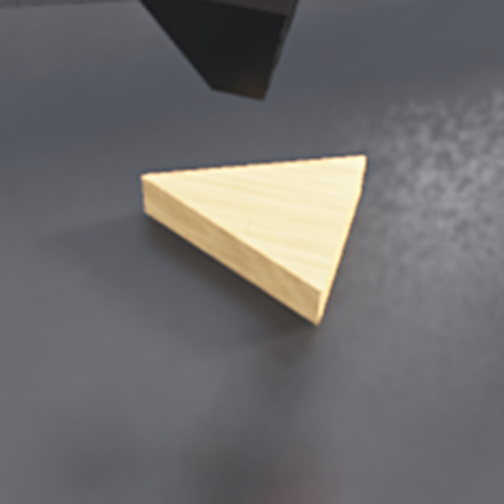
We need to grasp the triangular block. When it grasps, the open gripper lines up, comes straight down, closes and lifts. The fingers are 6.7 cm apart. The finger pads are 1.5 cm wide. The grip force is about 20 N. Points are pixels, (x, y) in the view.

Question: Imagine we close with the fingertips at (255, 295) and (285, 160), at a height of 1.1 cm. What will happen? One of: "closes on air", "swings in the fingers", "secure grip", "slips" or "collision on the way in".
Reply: secure grip
